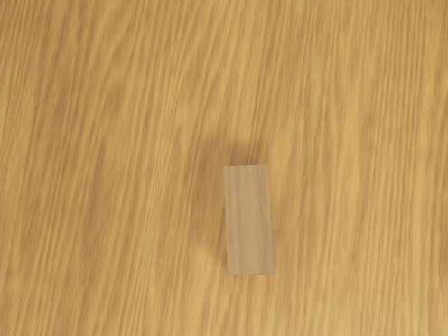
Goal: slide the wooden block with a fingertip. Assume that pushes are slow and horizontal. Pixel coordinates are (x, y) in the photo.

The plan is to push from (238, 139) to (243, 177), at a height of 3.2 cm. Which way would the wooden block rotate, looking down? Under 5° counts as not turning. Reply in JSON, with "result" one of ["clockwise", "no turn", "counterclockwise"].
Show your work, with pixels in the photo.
In the photo, it goes mostly down.
The center of mass is at (248, 222).
The push's line passes through the center of mass.
Pushing down, through the center of mass, slides it with almost no turn.
Answer: {"result": "no turn"}
